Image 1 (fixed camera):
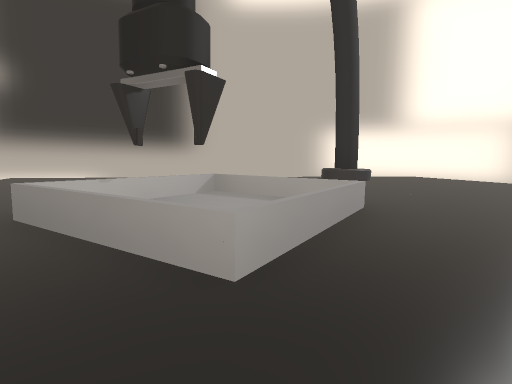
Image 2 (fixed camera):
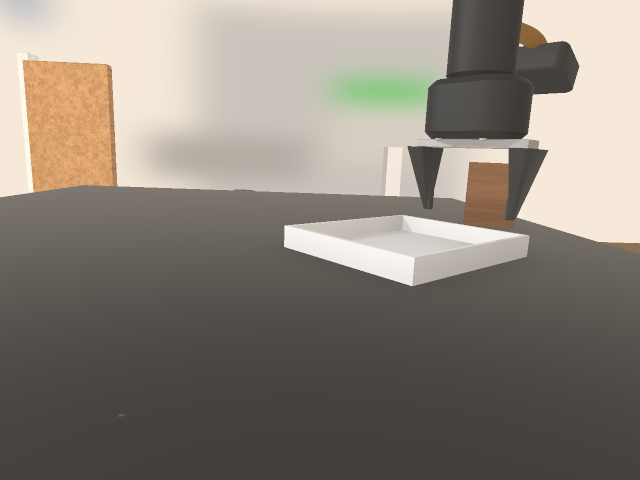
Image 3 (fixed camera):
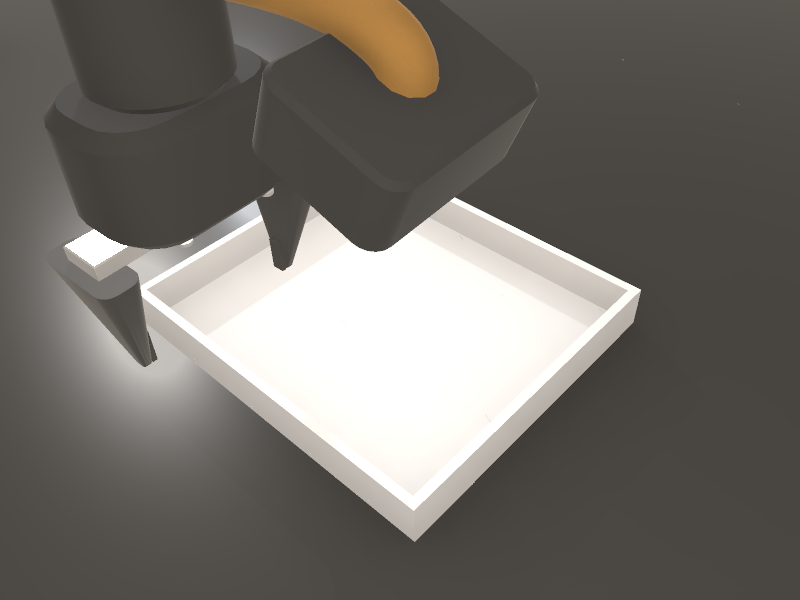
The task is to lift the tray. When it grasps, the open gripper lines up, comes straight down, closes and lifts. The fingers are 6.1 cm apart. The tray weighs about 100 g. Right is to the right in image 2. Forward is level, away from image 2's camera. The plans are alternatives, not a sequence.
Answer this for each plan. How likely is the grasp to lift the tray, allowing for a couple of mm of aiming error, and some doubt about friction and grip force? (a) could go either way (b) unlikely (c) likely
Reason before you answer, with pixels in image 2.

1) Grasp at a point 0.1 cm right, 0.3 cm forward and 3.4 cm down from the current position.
Open fingertips: (427, 250) and (500, 265)
Their height above the table: 1.0 cm
Way in: clear.
The fingers overlap it by 0.9 cm from their tips.
Width at the pads: 0.3 cm
Once gripped, the pads press on it head-on.
Weight: about 100 g
Center of mass: (405, 246), 7.3 cm horizontally from the middle of where it's gripped
The pads can hold that.
Answer: c

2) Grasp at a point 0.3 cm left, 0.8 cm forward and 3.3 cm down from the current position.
Open fingertips: (421, 247) and (491, 262)
Their height above the table: 1.1 cm
Way in: clear.
The fingers overlap it by 0.8 cm from their tips.
Width at the pads: 0.3 cm
Once gripped, the pads press on it head-on.
Weight: about 100 g
Center of mass: (405, 246), 7.3 cm horizontally from the middle of where it's gripped
The pads can hold that.
Answer: c

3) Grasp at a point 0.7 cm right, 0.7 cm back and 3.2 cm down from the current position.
Open fingertips: (438, 251) and (514, 267)
Their height above the table: 1.2 cm
Way in: clear.
The fingers overlap it by 0.8 cm from their tips.
Width at the pads: 0.3 cm
Once gripped, the pads press on it head-on.
Weight: about 100 g
Center of mass: (405, 246), 7.3 cm horizontally from the middle of where it's gripped
The pads can hold that.
Answer: c
